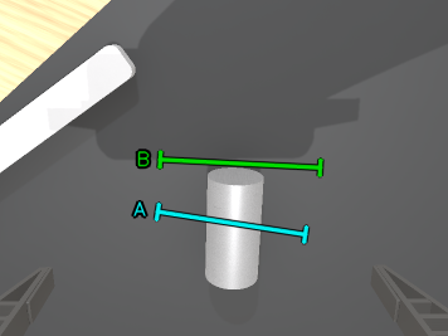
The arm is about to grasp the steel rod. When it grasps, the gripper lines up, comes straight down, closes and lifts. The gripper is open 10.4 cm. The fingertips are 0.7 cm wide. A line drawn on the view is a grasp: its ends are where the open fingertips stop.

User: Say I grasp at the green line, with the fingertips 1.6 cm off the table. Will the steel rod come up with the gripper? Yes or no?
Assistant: No
